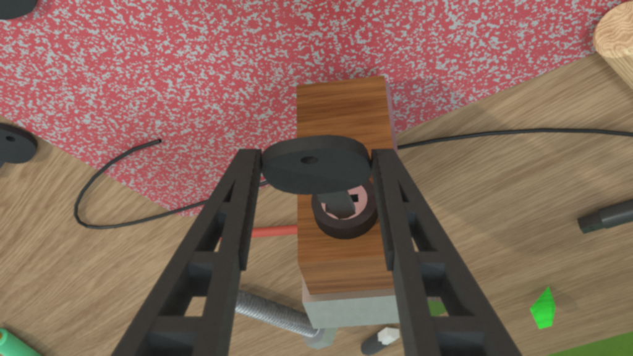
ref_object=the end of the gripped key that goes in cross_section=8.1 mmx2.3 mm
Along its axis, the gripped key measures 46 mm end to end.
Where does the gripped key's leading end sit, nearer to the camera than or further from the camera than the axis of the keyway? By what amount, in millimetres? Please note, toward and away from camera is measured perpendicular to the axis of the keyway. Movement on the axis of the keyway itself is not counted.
nearer, 9 mm
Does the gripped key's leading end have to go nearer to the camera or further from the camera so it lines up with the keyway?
further
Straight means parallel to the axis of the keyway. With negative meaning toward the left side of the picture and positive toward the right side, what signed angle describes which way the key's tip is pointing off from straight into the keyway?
+6.5°
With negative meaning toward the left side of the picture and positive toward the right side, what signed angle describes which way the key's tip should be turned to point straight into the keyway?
-6.5°
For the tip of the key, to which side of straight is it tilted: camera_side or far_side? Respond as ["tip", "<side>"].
["tip", "far_side"]
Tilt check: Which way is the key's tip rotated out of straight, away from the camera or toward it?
The tip is rotated 9.0° away from the camera.
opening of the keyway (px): (344, 199)
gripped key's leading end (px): (343, 215)
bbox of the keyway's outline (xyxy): [329, 193, 358, 204]
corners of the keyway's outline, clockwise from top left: (329, 196), (358, 193), (358, 202), (329, 204)
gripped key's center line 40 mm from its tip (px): (310, 155)
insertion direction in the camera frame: [0.14, 0.55, 0.82]
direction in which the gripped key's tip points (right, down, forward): [0.23, 0.39, 0.89]
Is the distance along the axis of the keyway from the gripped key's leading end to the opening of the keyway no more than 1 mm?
no
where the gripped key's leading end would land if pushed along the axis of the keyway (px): (345, 226)
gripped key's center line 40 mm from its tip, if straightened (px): (325, 128)
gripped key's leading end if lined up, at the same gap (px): (341, 187)
